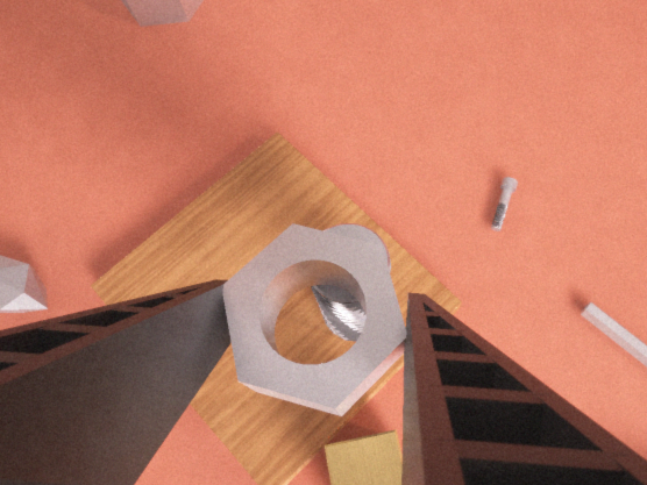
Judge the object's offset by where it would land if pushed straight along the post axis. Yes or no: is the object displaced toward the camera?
Yes
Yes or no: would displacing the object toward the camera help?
No
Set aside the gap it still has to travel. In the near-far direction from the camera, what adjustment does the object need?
Move it farther from the camera.
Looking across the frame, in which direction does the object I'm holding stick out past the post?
To the left.
